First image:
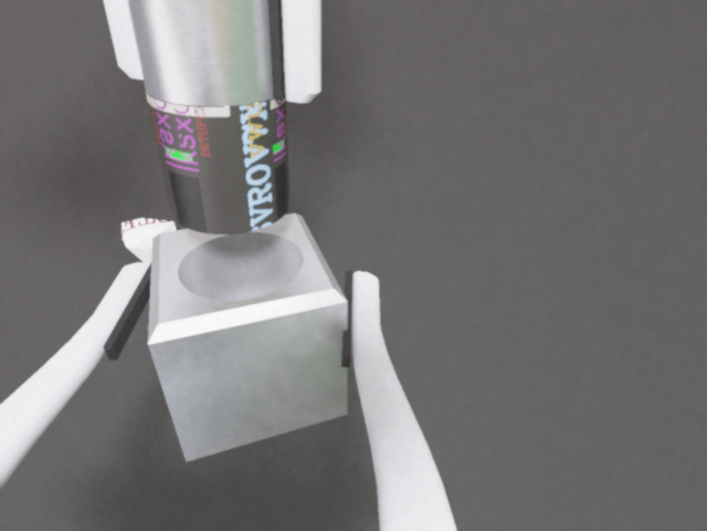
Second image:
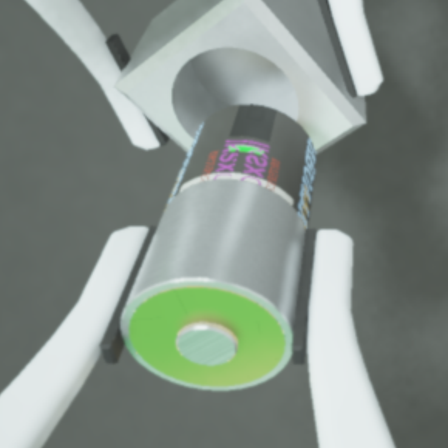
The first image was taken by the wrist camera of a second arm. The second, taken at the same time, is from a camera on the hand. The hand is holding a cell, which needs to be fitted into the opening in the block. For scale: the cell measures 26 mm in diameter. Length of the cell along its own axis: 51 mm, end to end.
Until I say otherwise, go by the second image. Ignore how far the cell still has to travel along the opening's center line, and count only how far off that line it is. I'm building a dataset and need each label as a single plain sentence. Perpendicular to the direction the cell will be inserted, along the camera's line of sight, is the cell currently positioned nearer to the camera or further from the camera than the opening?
It is positioned further from the camera.
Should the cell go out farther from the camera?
No
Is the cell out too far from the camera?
Yes
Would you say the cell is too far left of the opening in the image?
No
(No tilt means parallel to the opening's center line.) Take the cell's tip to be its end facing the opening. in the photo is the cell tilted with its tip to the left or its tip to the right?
right
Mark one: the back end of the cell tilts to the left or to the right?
left
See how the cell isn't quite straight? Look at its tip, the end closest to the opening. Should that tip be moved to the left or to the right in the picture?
Left
